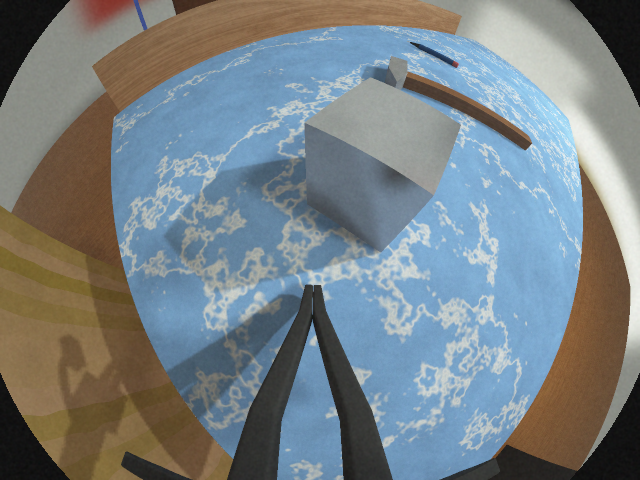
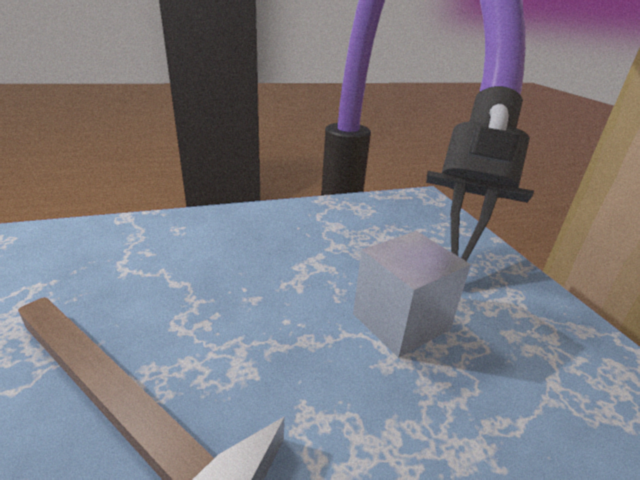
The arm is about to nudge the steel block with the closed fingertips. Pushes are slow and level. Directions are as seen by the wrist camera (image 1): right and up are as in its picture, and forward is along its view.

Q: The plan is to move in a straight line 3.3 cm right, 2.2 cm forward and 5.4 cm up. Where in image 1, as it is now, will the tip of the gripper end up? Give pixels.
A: (363, 201)

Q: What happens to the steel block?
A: It slides along with almost no turn.

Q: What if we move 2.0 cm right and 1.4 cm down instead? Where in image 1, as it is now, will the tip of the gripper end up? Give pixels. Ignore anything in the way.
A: (347, 314)
